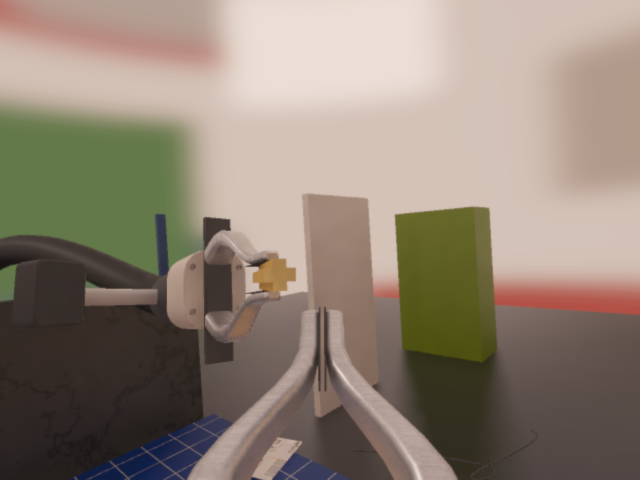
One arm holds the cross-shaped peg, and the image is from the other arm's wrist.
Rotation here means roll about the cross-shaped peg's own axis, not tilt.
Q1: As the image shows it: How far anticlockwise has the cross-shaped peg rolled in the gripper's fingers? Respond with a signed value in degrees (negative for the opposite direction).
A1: 0
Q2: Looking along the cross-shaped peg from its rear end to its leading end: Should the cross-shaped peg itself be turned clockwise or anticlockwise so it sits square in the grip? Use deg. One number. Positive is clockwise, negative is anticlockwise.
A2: 0
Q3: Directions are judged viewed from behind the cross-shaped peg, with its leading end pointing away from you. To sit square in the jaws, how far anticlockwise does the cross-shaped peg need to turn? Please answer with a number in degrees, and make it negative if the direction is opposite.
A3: 0
